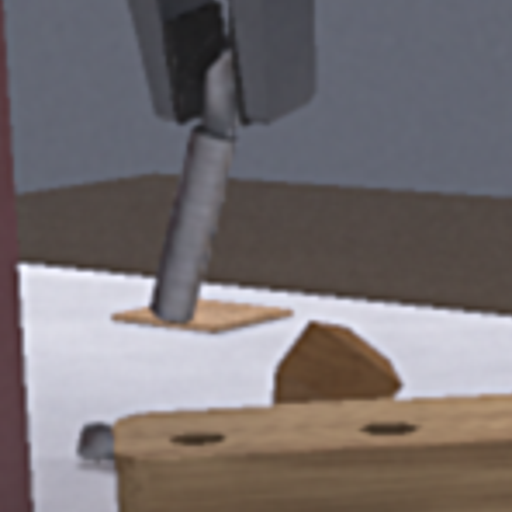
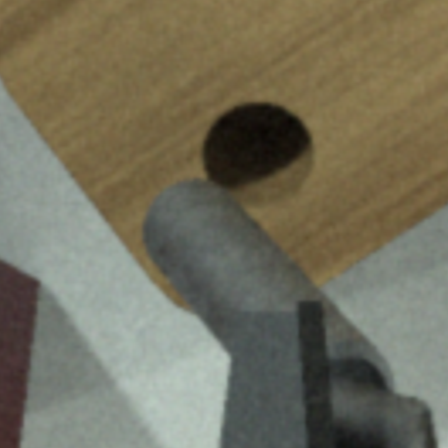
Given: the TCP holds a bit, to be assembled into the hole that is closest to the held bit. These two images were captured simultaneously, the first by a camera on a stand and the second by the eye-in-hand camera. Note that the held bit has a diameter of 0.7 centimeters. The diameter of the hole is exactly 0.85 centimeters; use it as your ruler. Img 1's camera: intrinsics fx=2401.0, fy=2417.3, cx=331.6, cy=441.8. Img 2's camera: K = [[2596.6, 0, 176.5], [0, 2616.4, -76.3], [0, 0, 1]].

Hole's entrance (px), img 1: [198, 439]
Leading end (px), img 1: [170, 317]
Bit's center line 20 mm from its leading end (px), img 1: [200, 190]
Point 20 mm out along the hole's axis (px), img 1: [192, 306]
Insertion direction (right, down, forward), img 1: [0.03, 0.98, 0.22]
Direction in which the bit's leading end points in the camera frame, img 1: [-0.25, 0.91, 0.34]
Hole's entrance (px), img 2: [258, 155]
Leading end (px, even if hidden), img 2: [187, 223]
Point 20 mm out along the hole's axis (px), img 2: [267, 264]
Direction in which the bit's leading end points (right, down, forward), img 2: [-0.31, -0.24, 0.92]
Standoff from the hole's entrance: 18 mm
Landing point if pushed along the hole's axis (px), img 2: [186, 130]
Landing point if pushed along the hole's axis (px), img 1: [175, 433]
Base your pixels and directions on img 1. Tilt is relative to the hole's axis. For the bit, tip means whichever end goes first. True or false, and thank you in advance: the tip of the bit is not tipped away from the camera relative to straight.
False
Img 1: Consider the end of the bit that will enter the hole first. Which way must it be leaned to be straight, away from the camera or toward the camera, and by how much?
Toward the camera, 9°
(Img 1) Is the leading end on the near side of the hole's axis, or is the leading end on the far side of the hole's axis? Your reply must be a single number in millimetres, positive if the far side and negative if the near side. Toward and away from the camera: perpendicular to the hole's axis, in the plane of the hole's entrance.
5
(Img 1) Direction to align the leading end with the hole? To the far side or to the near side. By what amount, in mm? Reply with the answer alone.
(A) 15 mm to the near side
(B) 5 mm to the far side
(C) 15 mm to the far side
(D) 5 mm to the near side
D
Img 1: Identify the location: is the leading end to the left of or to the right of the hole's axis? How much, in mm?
Left, 3 mm
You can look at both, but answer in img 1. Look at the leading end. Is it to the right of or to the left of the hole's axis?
Left
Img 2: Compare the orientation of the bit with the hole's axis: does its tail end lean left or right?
Right
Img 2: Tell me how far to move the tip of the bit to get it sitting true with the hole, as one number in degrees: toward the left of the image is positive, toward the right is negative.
-18°
